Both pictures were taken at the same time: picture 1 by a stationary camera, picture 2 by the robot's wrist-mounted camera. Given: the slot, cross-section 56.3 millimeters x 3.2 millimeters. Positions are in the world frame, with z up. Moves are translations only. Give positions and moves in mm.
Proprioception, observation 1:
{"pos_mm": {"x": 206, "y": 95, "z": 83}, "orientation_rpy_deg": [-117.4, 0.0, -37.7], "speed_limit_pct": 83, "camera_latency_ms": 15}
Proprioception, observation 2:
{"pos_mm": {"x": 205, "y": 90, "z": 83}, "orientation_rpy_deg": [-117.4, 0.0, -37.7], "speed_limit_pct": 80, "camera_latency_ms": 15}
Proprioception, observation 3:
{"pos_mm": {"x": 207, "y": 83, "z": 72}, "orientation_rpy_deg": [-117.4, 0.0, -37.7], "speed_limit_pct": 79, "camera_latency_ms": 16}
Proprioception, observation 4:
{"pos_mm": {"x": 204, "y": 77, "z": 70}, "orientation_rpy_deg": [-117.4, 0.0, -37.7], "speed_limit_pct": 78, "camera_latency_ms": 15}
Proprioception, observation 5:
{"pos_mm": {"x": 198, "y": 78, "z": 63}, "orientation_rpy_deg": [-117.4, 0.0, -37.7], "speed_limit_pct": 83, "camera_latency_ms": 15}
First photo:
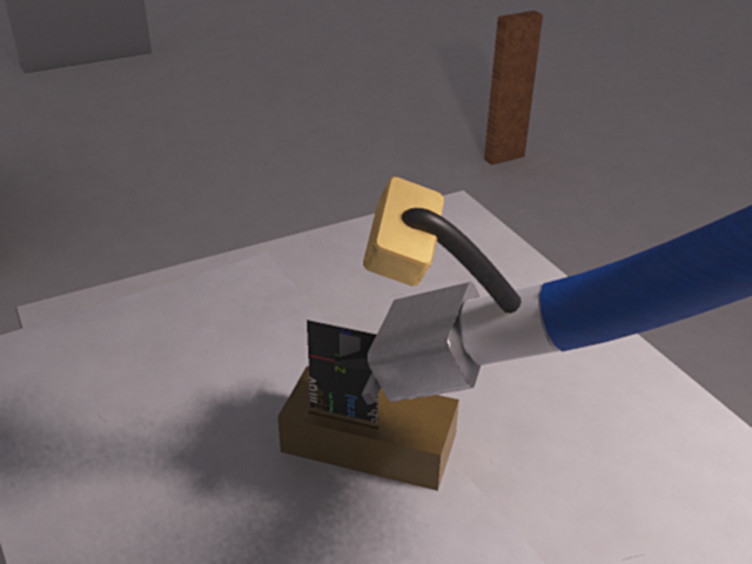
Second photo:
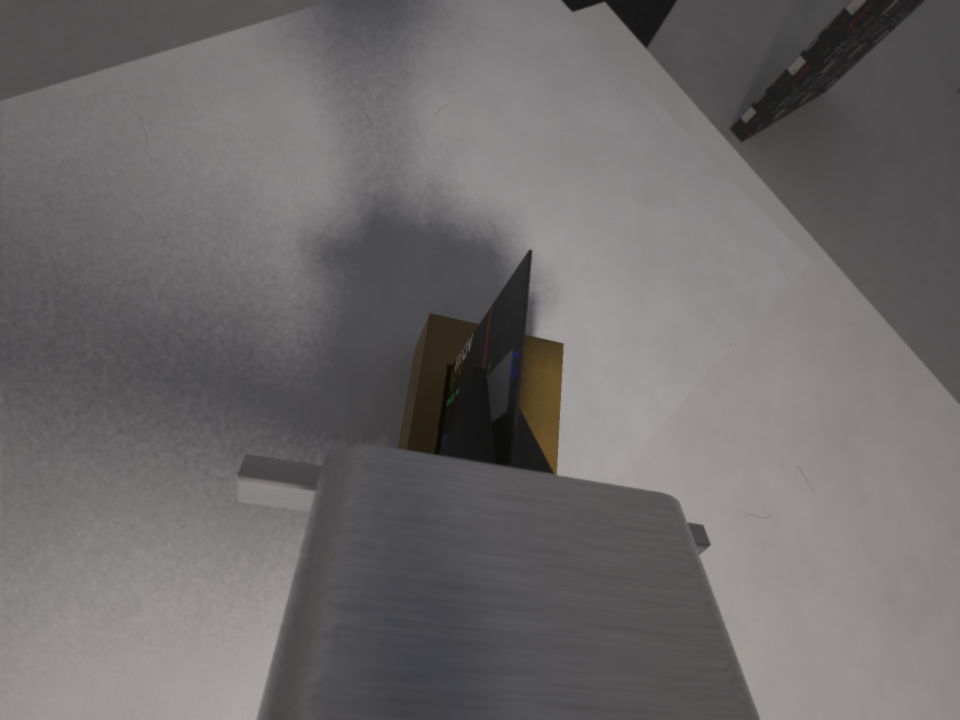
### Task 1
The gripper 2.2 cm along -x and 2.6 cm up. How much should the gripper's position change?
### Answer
{"x": -22, "y": 0, "z": 26}
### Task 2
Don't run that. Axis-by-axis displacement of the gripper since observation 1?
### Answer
{"x": -8, "y": -17, "z": -20}
